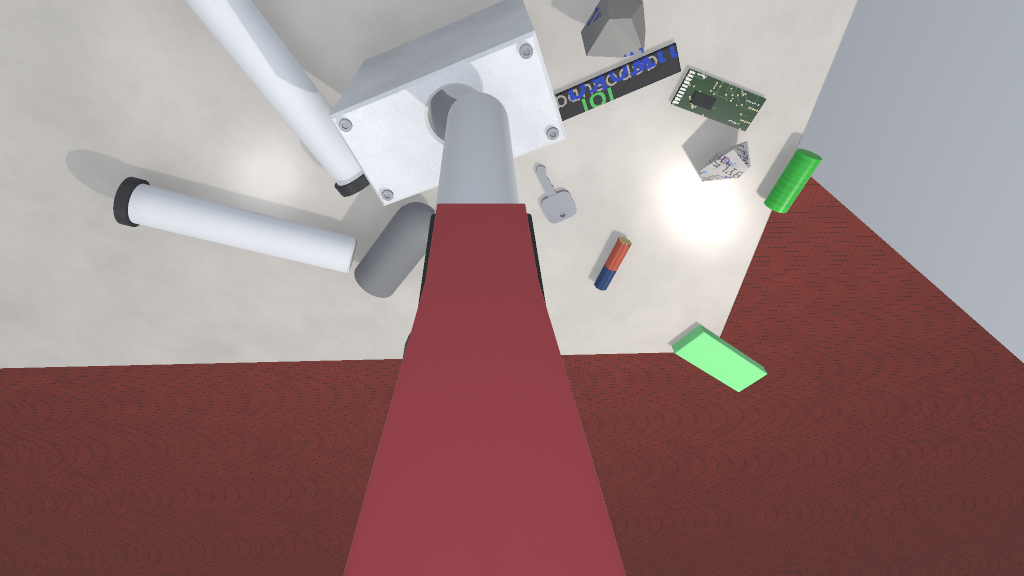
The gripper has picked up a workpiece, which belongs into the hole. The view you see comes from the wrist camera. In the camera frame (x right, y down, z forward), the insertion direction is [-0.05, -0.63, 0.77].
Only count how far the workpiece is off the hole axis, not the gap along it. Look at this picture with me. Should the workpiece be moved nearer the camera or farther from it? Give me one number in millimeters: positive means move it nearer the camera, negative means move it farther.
-2.4 mm
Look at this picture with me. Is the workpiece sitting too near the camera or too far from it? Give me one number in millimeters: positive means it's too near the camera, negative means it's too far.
+2.4 mm
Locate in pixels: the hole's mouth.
[457, 117]
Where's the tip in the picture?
[477, 122]
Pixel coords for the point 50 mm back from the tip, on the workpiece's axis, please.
[477, 178]
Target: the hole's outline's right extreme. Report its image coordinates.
[487, 119]
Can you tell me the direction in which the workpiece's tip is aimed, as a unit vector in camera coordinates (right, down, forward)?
[-0.05, -0.63, 0.77]
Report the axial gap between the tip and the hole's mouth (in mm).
10.5 mm
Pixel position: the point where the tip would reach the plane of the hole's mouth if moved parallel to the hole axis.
[477, 113]
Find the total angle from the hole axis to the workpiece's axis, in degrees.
0°
